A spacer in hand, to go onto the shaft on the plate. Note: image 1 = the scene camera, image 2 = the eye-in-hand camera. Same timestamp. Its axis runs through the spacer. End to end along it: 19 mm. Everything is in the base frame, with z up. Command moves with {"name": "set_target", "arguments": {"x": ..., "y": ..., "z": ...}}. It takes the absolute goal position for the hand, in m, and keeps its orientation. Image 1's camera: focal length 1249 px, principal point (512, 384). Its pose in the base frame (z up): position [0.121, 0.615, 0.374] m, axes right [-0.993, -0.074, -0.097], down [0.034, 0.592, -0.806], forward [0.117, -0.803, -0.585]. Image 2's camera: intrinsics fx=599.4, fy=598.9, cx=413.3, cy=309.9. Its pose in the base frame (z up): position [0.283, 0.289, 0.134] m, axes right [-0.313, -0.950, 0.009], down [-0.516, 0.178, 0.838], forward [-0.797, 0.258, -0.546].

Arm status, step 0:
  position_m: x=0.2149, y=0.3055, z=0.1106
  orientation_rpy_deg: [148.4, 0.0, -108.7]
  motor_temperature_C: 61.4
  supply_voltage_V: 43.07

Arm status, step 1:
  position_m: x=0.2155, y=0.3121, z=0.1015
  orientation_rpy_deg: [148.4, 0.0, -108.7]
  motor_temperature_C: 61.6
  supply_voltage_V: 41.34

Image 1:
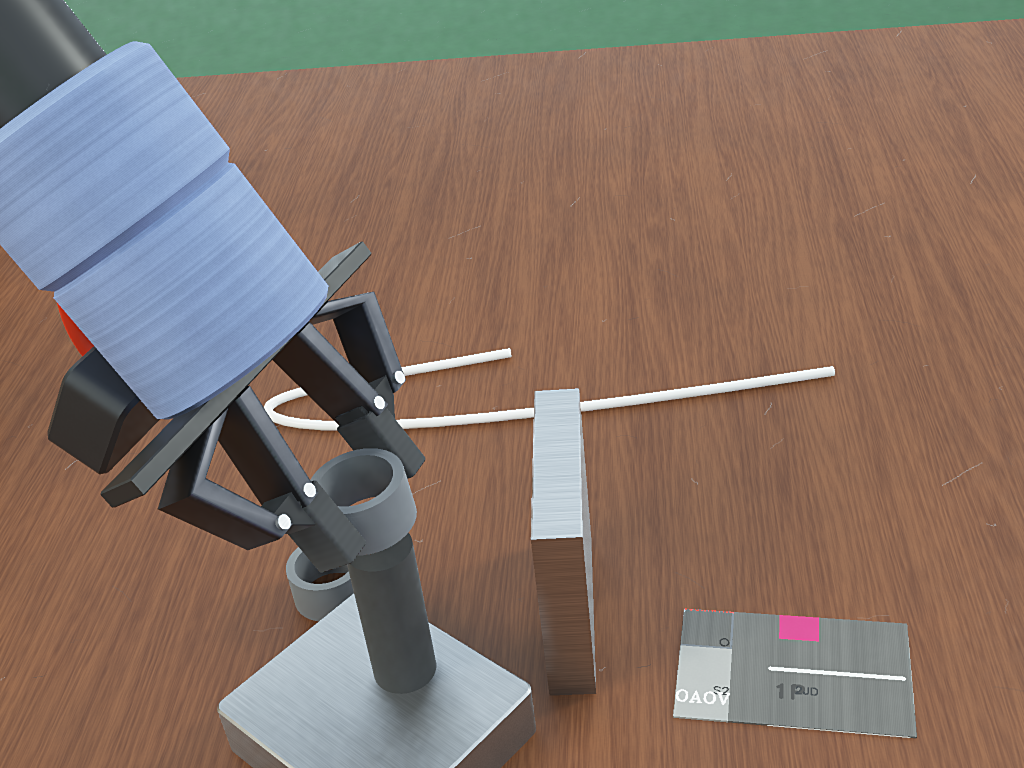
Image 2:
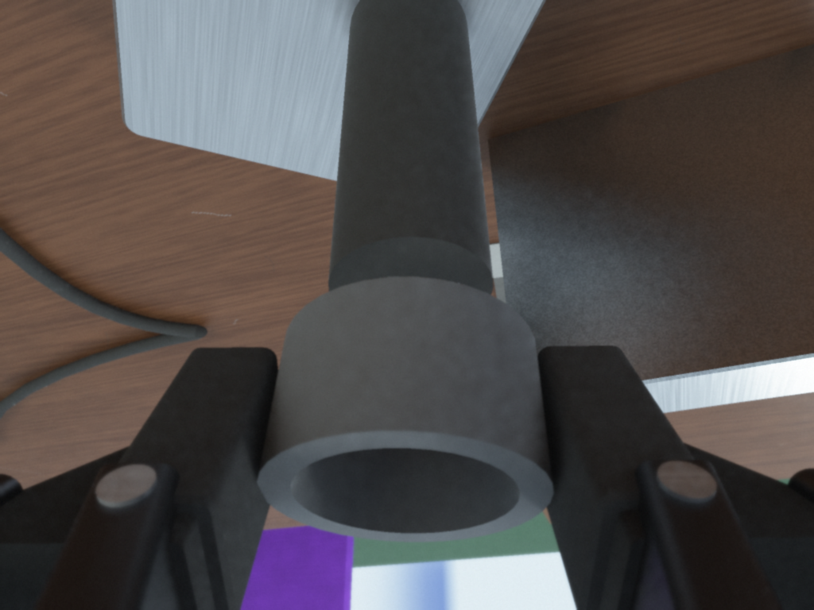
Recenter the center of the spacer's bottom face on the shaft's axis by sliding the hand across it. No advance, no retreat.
{"name": "set_target", "arguments": {"x": 0.2144, "y": 0.3123, "z": 0.1015}}
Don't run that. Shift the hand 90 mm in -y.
{"name": "set_target", "arguments": {"x": 0.2155, "y": 0.2221, "z": 0.1015}}
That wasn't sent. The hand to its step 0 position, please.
{"name": "set_target", "arguments": {"x": 0.2149, "y": 0.3055, "z": 0.1106}}
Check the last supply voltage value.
41.34 V
